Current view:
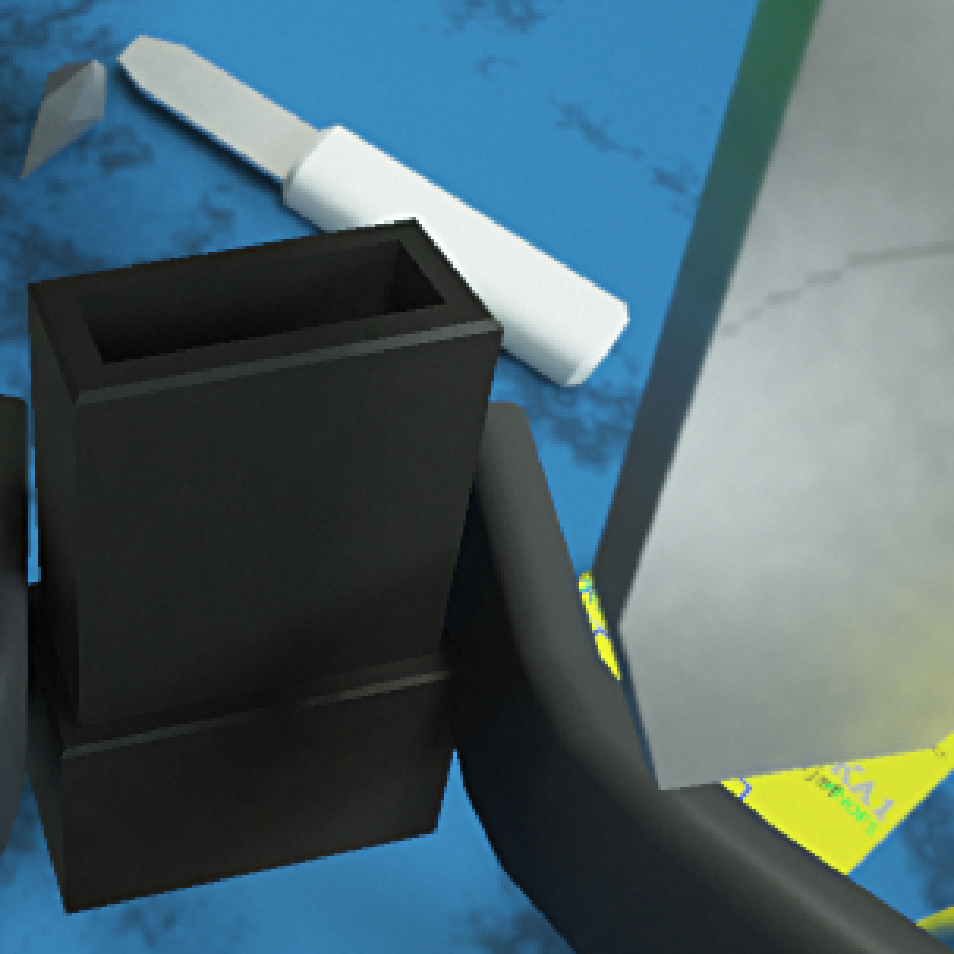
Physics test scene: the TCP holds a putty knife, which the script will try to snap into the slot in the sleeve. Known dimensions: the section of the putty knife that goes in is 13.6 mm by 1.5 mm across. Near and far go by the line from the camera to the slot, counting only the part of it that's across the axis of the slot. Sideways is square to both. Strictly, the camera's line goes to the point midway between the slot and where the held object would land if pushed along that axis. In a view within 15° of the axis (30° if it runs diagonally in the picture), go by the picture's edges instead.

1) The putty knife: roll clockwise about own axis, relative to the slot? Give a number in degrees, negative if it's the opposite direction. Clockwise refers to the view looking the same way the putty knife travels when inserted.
4
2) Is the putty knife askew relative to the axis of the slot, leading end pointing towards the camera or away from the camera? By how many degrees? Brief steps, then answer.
Leading end at [788, 757]
10 mm back along its center line: [909, 502]
If it were straight, that would be at [907, 497]
The difference has a component of 4.4 px towards the camera
At about 31.32 px/mm, that's 4.4 / 31.32 = 0.1 mm
Its rear end leans asin(0.1 / 10) = 1° that way, so its leading end points away from the camera
Answer: 1° away
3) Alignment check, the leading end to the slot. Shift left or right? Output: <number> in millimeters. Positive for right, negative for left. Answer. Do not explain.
-19.9
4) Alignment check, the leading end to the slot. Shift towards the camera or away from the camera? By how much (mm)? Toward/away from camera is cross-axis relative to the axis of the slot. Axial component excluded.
28.0 mm away
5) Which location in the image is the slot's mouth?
[257, 299]
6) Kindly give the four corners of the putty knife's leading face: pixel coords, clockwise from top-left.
[646, 765], [914, 725], [932, 749], [660, 790]
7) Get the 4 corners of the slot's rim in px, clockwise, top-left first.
[74, 295], [398, 239], [447, 303], [103, 364]
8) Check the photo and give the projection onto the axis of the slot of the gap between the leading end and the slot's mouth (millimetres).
11.0
